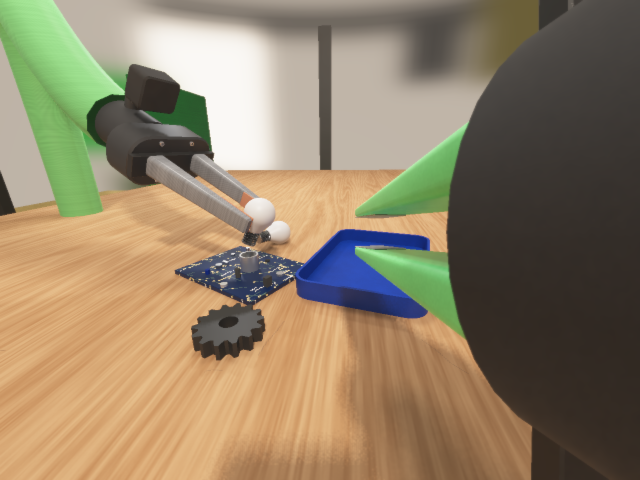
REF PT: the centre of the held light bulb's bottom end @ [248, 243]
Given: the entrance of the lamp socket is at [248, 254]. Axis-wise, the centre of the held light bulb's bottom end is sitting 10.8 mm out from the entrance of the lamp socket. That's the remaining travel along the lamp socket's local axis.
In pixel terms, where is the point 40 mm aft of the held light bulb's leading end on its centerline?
[263, 205]

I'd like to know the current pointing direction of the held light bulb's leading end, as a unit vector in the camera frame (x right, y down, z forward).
[-0.41, 0.89, 0.23]

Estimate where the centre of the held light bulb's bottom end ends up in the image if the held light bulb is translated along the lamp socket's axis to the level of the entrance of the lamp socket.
[249, 253]

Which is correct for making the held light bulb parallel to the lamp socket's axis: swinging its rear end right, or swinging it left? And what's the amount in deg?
Left, 25 degrees

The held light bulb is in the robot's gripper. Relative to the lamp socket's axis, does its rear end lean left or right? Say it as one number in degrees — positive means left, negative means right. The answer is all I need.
-25

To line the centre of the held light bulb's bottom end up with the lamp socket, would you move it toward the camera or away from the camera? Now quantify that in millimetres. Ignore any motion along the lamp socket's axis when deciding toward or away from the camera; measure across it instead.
Can't tell exactly from this view: somewhere between 6.0 mm toward and 6.0 mm away. A closer look or another angle would help.
